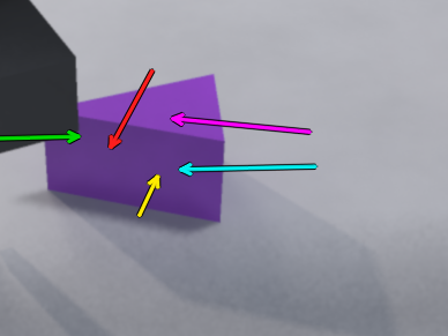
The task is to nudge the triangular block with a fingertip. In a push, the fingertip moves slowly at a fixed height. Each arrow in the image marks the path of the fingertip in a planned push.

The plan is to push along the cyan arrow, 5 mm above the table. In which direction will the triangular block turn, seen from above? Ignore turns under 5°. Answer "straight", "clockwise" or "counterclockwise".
counterclockwise
